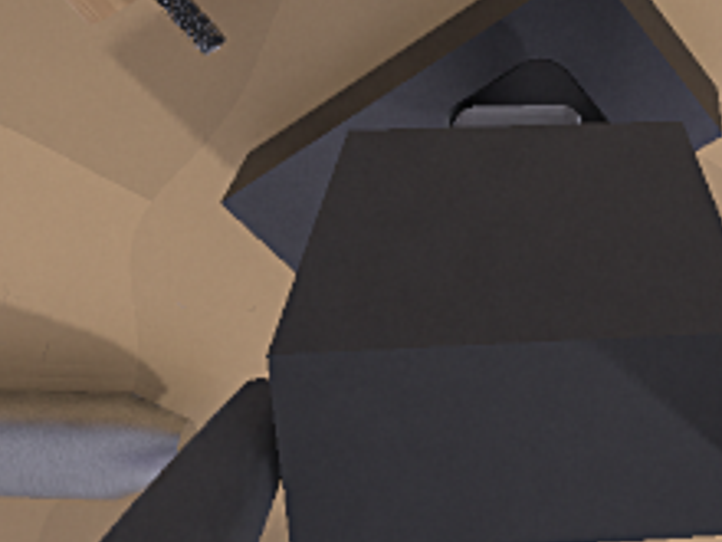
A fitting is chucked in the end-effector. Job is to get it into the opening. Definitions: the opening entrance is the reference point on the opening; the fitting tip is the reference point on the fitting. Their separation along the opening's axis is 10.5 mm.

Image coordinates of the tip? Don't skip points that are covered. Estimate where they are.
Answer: (519, 162)

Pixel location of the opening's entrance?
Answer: (533, 136)

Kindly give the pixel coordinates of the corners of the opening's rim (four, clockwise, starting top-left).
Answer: (436, 122), (546, 52), (628, 151), (520, 214)

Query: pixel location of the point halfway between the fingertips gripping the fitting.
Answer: (528, 404)

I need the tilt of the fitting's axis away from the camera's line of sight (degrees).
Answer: 24°

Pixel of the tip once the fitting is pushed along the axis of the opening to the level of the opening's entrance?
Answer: (523, 134)

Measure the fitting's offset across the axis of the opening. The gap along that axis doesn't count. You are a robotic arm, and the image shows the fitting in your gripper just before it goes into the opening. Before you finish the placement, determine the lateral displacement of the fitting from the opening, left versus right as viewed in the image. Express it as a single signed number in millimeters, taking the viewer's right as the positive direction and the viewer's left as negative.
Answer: -2 mm

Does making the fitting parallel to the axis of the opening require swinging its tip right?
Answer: Yes

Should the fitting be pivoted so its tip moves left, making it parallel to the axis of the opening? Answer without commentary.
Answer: No

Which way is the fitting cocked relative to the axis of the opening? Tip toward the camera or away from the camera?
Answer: Away

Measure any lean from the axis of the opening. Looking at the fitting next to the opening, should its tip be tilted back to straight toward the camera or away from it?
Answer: Its tip should be tilted back toward the camera.
